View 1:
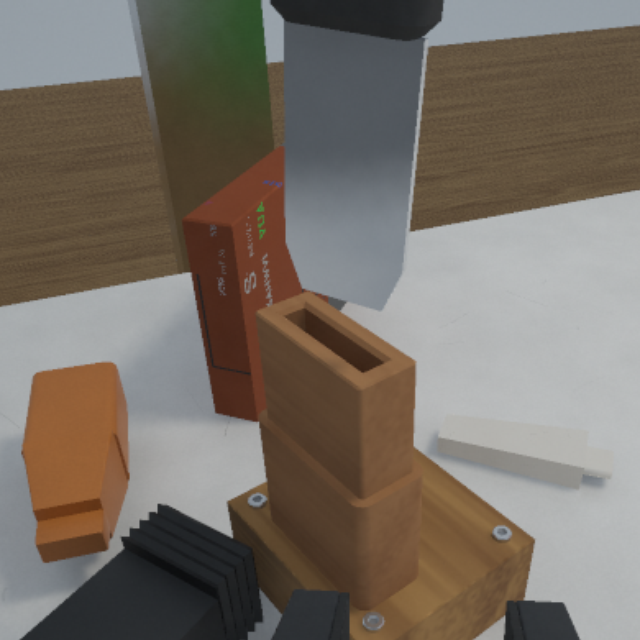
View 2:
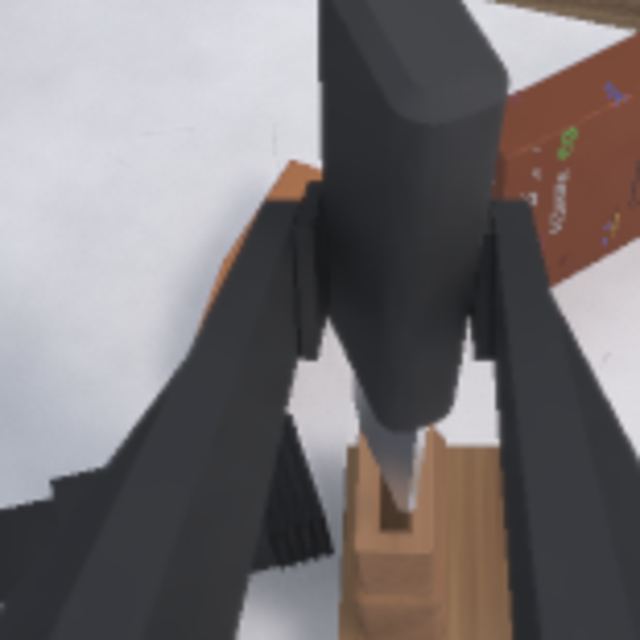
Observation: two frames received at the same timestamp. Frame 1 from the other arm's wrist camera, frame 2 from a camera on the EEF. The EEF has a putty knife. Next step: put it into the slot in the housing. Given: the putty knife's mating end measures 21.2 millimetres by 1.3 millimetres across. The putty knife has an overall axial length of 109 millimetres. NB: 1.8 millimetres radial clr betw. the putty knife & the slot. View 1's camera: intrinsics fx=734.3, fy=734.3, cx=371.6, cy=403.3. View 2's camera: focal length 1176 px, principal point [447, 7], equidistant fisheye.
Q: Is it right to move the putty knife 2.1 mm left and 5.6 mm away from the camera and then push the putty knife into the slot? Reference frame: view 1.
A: No. Tilt the putty knife's back end 4° left, pivoting on its bottom. Roll it 25° clockwise, as seen from its back end. Then make that move, and guide it straight in.

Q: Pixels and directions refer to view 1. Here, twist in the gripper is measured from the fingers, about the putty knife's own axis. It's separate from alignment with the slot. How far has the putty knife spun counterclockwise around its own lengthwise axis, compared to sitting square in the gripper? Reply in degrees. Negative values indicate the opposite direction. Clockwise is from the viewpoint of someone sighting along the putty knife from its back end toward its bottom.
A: 25

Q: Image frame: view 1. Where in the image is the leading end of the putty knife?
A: [342, 299]

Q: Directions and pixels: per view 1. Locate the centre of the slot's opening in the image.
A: [331, 334]

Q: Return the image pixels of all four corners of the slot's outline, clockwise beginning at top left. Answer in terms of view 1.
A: [282, 312], [304, 304], [385, 359], [363, 369]

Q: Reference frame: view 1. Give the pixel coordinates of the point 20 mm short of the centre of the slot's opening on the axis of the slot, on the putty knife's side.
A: [326, 231]

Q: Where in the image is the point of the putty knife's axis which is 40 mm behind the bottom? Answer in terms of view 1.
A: [353, 37]

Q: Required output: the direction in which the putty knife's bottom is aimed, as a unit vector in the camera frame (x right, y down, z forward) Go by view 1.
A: [-0.06, 0.80, 0.59]

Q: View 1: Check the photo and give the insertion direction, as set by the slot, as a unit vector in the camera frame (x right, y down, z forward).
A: [0.01, 0.79, 0.61]

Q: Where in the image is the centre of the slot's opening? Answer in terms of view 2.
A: [395, 463]

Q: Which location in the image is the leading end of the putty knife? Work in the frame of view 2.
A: [382, 470]

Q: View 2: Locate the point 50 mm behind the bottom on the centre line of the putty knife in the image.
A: [390, 328]

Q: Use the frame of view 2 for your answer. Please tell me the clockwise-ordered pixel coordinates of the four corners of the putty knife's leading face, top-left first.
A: [362, 432], [365, 431], [403, 509], [399, 510]

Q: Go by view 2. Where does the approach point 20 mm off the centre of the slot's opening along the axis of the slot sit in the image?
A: [390, 414]

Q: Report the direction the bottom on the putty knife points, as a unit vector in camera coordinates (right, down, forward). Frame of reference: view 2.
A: [-0.07, 0.69, 0.72]

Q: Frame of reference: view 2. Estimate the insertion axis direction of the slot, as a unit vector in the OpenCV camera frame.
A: [0.00, 0.71, 0.70]

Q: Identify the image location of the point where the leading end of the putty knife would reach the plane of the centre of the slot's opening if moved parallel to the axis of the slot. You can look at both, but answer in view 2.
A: [385, 493]

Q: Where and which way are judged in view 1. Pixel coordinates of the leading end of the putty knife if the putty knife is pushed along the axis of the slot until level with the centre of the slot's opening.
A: [344, 350]
